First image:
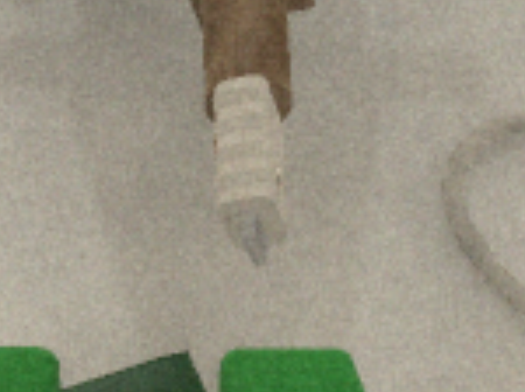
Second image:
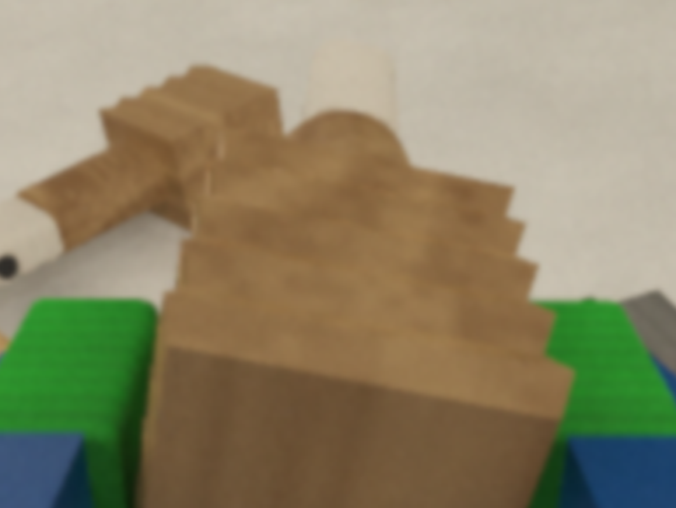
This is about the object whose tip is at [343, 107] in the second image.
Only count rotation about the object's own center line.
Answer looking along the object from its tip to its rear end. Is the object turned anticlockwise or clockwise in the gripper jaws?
Anticlockwise
